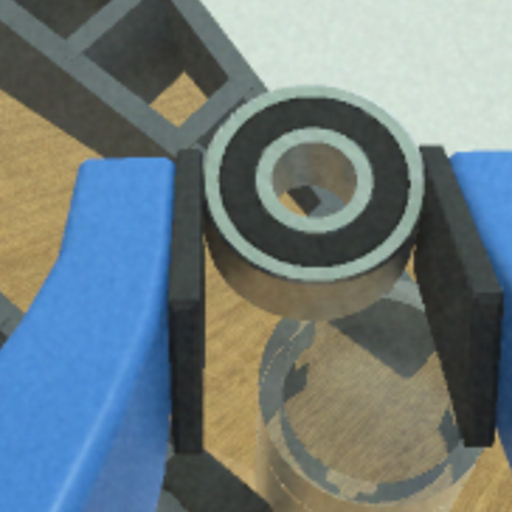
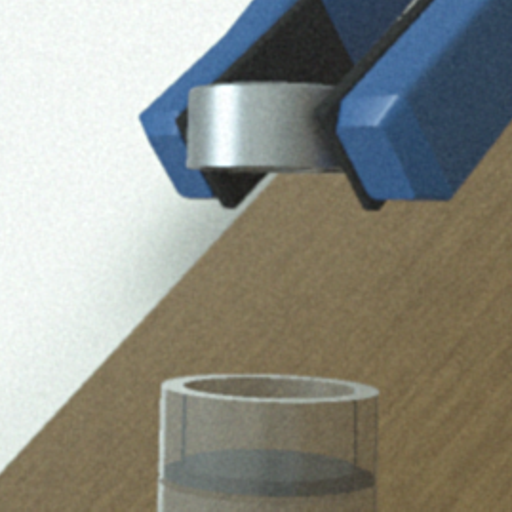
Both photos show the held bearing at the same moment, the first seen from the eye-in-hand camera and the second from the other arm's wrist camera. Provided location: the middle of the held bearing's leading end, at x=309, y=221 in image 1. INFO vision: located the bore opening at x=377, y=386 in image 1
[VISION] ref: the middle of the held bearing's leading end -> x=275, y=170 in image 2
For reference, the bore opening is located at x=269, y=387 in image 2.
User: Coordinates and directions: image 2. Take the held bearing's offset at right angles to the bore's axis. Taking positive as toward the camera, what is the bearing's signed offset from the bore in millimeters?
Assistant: +10.1 mm
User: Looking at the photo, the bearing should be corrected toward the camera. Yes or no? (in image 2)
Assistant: No
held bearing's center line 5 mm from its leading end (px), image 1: x=312, y=195
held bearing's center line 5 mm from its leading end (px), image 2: x=276, y=120
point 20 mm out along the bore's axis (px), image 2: x=273, y=197
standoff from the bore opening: 22.5 mm
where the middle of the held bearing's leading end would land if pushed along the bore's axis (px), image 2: x=270, y=400
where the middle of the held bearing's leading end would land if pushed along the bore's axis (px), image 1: x=299, y=318
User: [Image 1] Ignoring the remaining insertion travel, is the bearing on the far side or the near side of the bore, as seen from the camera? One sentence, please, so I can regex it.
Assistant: It is on the far side.
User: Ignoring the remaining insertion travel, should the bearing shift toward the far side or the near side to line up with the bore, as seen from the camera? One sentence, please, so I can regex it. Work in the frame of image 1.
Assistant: It should shift toward the near side.
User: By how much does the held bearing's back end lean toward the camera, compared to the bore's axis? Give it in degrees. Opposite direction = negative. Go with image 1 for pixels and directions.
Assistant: 0
